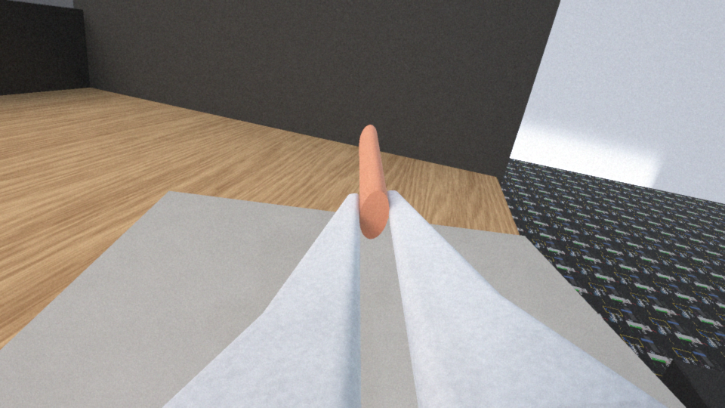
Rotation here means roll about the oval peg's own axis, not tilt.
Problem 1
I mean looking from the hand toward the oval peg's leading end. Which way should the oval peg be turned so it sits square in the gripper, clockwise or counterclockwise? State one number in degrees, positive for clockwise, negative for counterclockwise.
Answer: -14
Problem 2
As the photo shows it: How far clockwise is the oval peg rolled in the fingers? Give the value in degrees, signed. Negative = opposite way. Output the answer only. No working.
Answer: 14
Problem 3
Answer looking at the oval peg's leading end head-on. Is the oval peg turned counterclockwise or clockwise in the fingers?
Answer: counterclockwise
